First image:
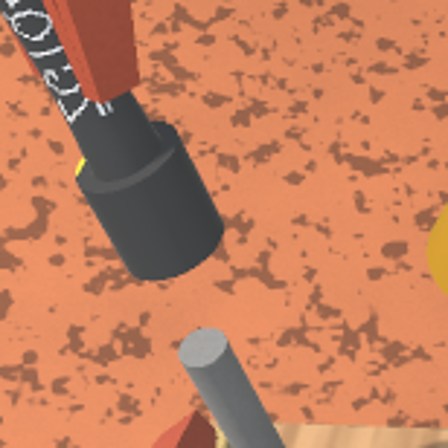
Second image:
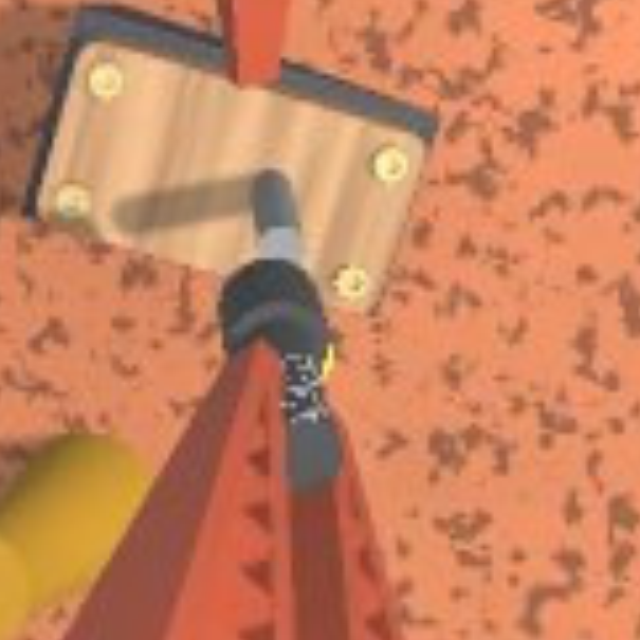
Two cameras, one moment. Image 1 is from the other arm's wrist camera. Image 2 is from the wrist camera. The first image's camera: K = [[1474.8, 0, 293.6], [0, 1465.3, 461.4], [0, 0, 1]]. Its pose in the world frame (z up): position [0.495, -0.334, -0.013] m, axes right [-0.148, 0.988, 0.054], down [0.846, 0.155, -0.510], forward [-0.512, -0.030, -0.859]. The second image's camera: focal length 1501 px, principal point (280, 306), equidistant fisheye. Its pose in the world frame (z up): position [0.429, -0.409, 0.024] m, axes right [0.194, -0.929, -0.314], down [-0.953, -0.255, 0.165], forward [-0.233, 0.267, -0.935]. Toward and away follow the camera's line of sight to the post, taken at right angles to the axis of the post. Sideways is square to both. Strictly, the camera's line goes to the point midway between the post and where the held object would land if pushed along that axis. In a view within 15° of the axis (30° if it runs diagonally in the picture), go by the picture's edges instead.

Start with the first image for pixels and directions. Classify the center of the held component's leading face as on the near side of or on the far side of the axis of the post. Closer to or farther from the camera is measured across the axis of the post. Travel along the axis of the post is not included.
far side
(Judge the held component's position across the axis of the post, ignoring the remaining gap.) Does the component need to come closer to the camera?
Yes.
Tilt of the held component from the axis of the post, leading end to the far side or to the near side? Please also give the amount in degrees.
8 deg to the near side
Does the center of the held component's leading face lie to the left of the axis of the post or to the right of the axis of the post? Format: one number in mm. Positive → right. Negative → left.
3.2
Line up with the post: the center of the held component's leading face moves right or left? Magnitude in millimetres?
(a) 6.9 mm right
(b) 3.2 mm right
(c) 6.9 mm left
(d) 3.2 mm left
d
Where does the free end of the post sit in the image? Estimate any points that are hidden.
(202, 347)
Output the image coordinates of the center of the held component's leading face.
(176, 246)
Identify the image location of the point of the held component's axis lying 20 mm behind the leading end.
(101, 110)
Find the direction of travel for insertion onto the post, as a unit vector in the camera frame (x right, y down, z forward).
[0.30, 0.56, 0.77]
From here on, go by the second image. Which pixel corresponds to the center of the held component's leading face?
(268, 304)
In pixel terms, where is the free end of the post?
(281, 249)
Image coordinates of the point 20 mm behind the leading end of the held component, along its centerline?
(284, 376)
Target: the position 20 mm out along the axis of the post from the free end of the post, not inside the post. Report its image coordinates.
(288, 290)
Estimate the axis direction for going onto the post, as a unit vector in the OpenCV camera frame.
[-0.04, -0.29, 0.96]
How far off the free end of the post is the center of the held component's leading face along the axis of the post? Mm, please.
14.8 mm
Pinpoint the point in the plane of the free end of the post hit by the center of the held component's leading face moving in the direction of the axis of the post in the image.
(265, 273)
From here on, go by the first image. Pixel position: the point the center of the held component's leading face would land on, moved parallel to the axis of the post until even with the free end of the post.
(218, 324)
